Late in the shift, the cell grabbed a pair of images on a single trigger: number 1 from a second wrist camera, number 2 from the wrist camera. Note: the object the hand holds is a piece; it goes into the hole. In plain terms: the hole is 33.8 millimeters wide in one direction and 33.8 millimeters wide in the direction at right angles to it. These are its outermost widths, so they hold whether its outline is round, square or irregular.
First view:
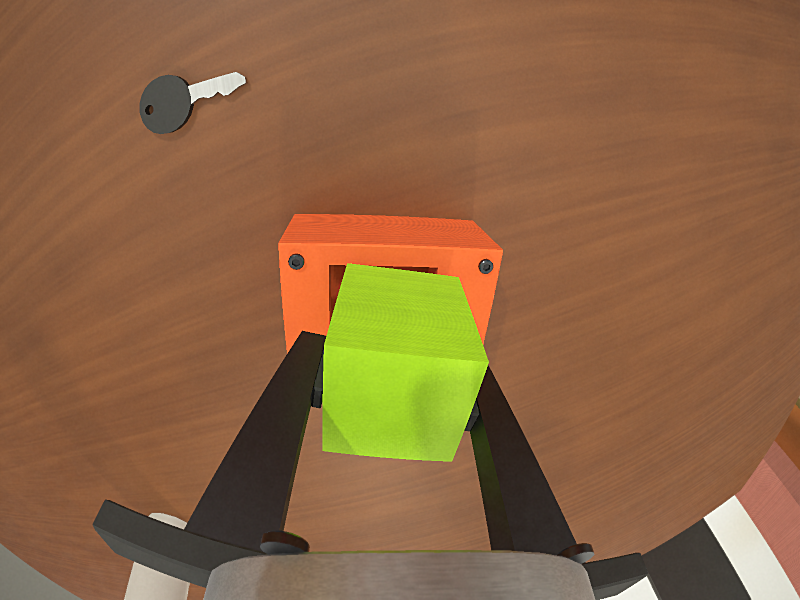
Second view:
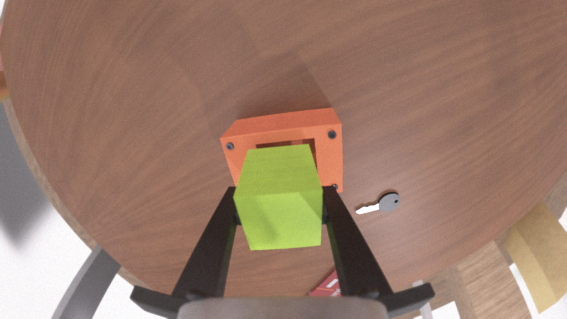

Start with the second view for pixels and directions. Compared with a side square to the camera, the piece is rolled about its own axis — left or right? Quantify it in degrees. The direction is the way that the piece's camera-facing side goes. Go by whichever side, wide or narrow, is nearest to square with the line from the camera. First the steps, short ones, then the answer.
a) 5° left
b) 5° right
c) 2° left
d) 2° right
Across its leading end, its midline runs from (253, 175) to (309, 170)
Square to the camera, that would run from (252, 172) to (309, 172)
So it's rolled about 5° left
Answer: a
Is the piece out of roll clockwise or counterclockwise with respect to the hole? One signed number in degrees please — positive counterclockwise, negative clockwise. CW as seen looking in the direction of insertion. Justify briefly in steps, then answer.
Across its leading end, its midline runs from (253, 175) to (309, 170)
Matched to the hole, that would run from (253, 176) to (309, 168)
So it's rolled about 4° clockwise
Answer: -4
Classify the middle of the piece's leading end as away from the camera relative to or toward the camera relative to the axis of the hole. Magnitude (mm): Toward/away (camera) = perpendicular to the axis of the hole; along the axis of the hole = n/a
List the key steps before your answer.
The second view: leading end at (281, 172), hole at (288, 166)
The first view: leading end at (396, 318), hole at (381, 313)
Let g be the gap along the axis, d the offset away from the second view's camera, and s the offset to the right in the second view
s ≈ -3.9 mm
In the second view it looks 4.0 mm out along the axis: 0.53 g + 0.85 d + 0.03 s = 4.0
In the first view it looks 2.1 mm out along the axis: 0.51 g - 0.77 d - 0.38 s = 2.1
Solving: g = 4.4 mm, d = 2.1 mm
Answer: away, 2.1 mm
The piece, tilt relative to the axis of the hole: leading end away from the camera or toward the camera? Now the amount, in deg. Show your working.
If it were straight, the piece would be seen about 34° from end-on
It's seen about 32° from end-on
Its tail end leans 34 - 32 = 2° toward the camera, so its leading end points away from the camera
Answer: away, 2°
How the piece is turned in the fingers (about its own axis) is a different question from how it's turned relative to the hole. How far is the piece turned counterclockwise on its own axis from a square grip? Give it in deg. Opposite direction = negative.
5
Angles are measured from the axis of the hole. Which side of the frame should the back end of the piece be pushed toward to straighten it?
Left
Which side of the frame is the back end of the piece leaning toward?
Right
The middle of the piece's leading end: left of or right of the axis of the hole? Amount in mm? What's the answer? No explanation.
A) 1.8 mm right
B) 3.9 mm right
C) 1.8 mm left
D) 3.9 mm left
D
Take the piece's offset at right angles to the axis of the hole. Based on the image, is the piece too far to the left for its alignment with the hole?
Yes
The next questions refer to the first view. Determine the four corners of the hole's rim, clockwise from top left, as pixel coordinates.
(328, 265), (438, 267), (426, 355), (330, 355)
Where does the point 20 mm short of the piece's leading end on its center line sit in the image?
(396, 356)
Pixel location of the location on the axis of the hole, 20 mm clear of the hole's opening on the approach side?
(386, 349)
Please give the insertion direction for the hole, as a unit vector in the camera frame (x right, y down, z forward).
[-0.12, -0.47, 0.87]
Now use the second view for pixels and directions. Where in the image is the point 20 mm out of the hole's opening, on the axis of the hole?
(286, 186)
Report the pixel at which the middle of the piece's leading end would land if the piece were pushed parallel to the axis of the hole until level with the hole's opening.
(281, 168)
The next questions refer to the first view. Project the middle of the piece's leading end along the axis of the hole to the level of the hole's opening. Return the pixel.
(394, 311)
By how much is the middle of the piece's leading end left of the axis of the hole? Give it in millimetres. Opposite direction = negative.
-4.4
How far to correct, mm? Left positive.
4.4 mm
